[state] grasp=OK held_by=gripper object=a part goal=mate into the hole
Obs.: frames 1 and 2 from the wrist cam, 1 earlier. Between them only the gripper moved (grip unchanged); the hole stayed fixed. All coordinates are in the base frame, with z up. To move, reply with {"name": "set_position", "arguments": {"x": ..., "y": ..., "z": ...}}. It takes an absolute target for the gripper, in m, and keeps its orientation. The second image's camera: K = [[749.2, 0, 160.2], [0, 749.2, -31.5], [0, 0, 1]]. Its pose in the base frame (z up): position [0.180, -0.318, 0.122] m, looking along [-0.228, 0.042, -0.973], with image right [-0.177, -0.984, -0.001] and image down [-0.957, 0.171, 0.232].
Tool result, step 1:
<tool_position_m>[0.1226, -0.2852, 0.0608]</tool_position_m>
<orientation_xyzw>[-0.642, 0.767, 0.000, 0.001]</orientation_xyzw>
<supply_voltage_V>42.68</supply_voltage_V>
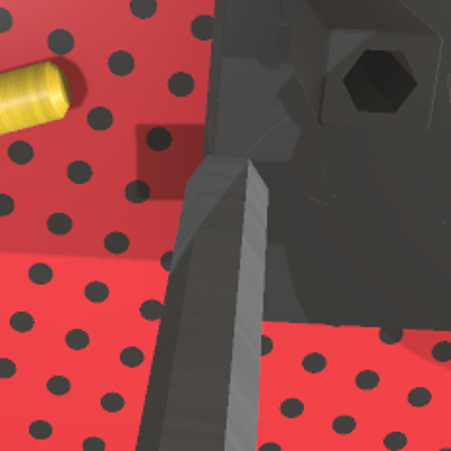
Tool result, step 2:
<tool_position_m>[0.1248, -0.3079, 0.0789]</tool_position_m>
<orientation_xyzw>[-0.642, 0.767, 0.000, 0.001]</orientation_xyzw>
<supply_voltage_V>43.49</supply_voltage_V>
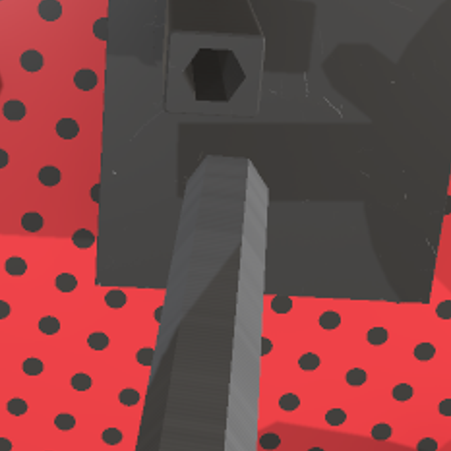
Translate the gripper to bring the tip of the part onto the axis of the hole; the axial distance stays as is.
{"name": "set_position", "arguments": {"x": 0.1277, "y": -0.3086, "z": 0.0789}}
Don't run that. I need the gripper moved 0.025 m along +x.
{"name": "set_position", "arguments": {"x": 0.1498, "y": -0.3079, "z": 0.0789}}
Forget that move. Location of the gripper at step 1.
[0.1226, -0.2852, 0.0608]
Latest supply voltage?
43.49 V
